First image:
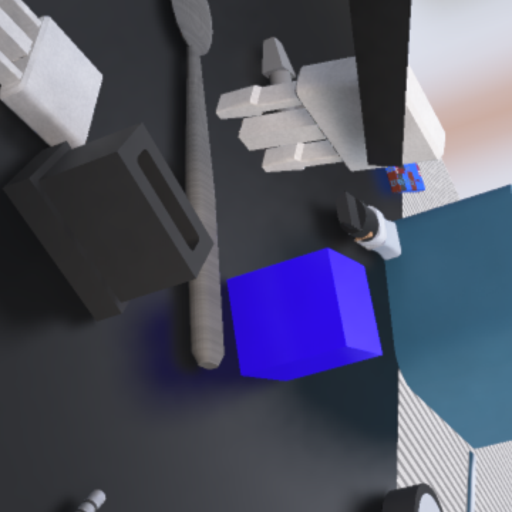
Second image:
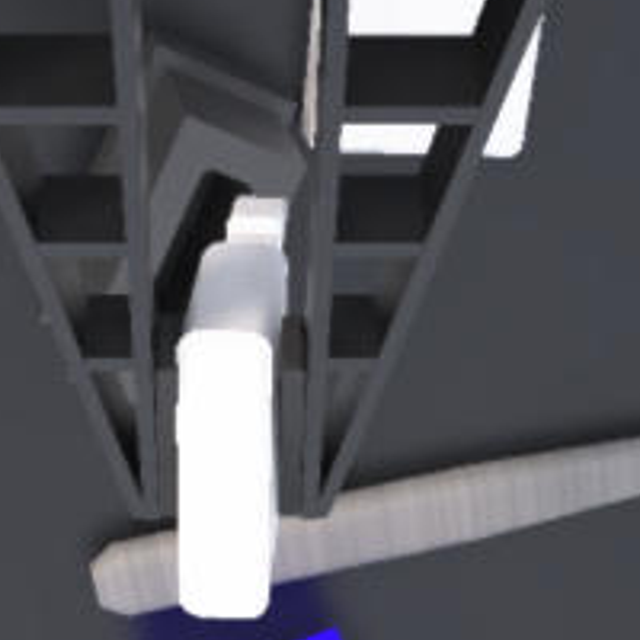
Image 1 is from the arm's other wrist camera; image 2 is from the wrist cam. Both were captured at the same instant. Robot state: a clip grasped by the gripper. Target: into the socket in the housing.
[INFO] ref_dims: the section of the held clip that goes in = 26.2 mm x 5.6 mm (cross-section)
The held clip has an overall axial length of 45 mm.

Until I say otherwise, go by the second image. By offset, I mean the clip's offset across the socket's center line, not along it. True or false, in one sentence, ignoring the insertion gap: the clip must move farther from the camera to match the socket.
True, it must move farther from the camera.

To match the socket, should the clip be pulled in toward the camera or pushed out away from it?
Pushed out

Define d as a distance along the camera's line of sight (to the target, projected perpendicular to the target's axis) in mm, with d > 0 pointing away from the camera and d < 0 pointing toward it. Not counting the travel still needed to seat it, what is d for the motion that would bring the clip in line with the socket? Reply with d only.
4.7

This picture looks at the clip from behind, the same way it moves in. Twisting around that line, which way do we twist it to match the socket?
Clockwise.

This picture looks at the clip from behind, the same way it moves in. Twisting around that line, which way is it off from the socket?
Counterclockwise.

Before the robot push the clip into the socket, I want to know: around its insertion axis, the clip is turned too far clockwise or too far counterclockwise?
Too far counterclockwise

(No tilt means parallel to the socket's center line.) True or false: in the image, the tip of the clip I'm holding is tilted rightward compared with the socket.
True

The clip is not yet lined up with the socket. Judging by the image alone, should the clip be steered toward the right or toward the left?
Toward the left

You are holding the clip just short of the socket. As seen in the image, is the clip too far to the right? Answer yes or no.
Yes
